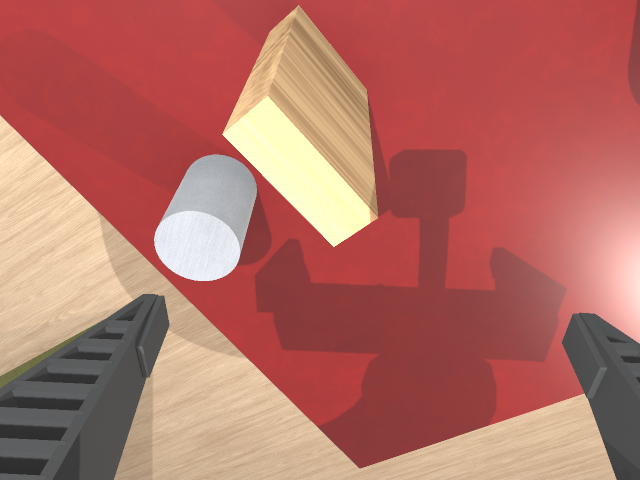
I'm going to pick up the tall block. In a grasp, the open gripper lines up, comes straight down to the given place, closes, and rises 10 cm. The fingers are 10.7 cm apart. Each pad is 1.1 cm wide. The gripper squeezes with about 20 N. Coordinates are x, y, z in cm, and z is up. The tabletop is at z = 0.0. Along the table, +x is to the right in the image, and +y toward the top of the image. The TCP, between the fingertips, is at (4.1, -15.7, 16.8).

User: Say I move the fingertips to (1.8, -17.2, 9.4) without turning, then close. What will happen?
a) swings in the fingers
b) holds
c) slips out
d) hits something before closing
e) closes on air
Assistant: c

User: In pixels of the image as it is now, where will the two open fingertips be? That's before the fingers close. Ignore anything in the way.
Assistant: (168, 209) and (436, 220)

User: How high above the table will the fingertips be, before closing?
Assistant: 9.4 cm
